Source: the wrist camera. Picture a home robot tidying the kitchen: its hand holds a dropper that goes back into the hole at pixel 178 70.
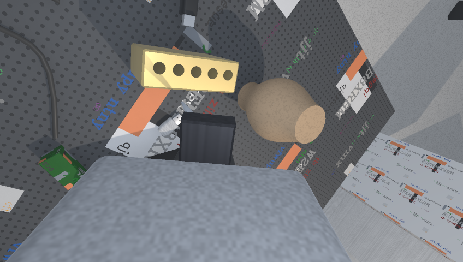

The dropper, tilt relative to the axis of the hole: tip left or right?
right
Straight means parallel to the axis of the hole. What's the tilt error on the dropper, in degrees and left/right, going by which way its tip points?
5.5° right
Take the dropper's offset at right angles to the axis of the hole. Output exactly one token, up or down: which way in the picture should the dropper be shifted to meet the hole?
up
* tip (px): (182, 102)
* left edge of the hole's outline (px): (172, 70)
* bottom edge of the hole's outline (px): (179, 76)
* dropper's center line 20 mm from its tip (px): (187, 109)
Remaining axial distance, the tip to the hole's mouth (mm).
Hard to tell at this size: about 0 to 18 mm. A closer look would settle it.
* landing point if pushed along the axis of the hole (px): (179, 99)
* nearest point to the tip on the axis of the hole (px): (181, 71)
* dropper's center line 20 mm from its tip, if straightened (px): (189, 108)
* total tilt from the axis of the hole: 6.1 degrees
